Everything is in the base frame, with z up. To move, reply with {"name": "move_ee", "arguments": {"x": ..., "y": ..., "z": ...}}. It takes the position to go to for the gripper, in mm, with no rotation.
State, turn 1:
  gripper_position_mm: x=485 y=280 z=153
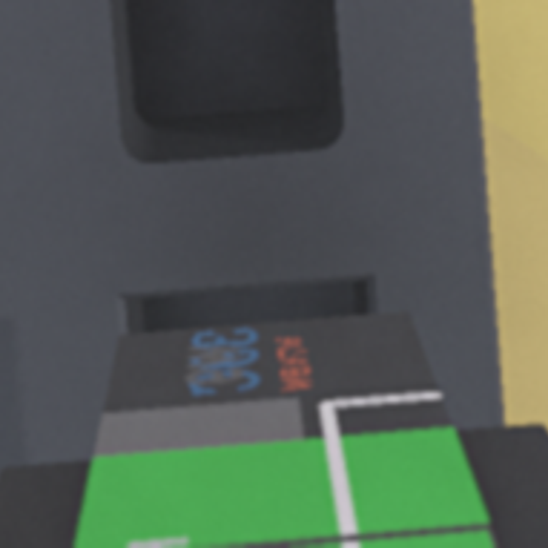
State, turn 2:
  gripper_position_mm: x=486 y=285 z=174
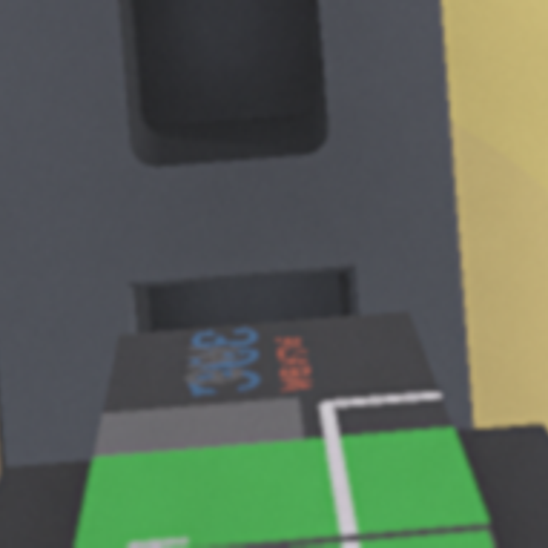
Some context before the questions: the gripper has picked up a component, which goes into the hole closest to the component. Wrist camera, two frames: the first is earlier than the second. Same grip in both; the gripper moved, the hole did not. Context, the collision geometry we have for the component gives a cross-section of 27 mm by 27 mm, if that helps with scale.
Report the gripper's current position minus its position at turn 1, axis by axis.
x=1 y=5 z=21
